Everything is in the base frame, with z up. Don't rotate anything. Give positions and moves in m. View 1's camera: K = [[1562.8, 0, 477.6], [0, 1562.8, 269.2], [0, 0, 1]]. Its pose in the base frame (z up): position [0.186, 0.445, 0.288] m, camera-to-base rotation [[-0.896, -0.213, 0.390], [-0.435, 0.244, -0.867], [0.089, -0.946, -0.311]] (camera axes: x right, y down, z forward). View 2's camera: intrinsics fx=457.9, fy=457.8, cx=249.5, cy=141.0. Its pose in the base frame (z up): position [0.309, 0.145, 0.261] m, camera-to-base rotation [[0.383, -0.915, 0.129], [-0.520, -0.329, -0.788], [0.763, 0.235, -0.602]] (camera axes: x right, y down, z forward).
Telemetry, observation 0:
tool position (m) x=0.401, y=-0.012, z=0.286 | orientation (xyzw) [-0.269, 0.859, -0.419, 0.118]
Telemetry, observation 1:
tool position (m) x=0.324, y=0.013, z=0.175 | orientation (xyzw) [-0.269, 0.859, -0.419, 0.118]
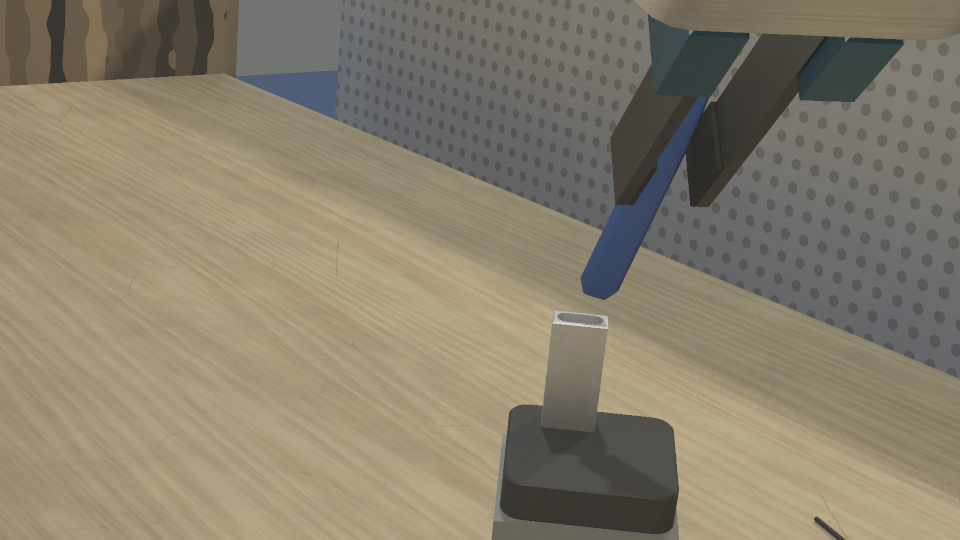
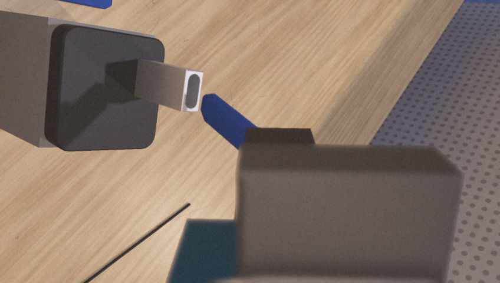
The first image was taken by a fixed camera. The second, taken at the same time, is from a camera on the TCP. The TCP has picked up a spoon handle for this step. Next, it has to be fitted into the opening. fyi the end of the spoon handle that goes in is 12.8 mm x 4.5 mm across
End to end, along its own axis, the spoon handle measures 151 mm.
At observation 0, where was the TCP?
x=0.401, y=-0.012, z=0.286
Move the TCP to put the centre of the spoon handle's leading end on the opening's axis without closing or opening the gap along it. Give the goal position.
x=0.327, y=0.014, z=0.175
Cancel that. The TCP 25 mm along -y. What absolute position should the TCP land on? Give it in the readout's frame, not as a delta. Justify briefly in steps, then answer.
Now at x=0.324, y=0.013, z=0.175
Move by x=0.000, y=-0.025, z=0.000
x: 0.324 + 0.000 = 0.324
y: 0.013 - 0.025 = -0.012
z: 0.175 + 0.000 = 0.175
Final answer: x=0.324, y=-0.012, z=0.175
